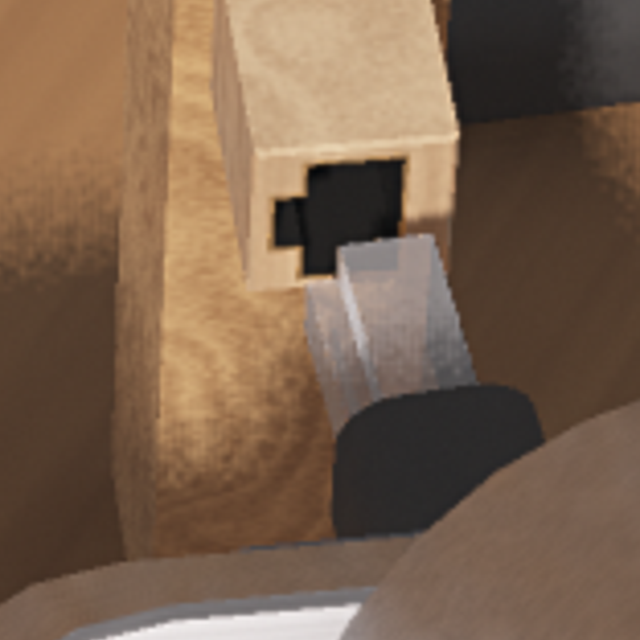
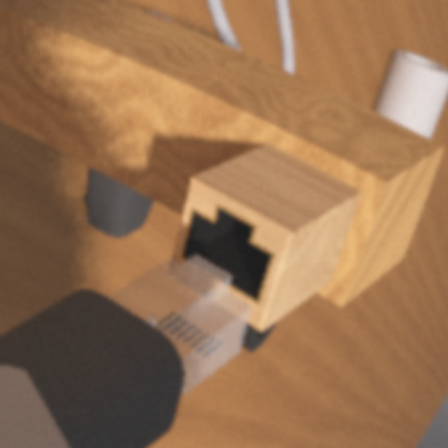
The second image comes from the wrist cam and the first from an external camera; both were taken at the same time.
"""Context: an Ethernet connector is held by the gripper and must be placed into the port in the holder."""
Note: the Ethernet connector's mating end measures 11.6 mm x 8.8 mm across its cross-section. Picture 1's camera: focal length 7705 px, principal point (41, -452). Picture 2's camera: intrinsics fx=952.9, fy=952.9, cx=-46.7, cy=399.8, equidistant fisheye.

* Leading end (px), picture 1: (381, 291)
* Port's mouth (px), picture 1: (352, 217)
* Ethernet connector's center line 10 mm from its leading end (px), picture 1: (414, 401)
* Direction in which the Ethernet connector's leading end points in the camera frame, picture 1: [-0.19, -0.69, 0.70]
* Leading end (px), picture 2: (206, 303)
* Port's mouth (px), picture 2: (225, 255)
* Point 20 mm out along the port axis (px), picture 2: (128, 312)
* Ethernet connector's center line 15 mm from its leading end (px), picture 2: (123, 360)
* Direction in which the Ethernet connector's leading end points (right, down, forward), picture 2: [0.74, -0.46, 0.49]
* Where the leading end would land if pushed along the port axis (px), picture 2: (253, 273)
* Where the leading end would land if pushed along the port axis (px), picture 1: (359, 177)
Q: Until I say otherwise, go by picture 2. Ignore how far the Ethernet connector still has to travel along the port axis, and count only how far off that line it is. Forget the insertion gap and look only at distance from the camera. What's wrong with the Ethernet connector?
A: Too close to the camera.
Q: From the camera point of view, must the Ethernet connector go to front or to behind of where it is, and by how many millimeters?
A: To behind, 2.3 mm
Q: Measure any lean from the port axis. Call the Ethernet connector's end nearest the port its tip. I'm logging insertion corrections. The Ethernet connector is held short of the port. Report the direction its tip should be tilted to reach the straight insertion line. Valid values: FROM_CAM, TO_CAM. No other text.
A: FROM_CAM
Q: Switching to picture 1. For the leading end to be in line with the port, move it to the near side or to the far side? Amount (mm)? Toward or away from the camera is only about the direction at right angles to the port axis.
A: 4.2 mm to the far side
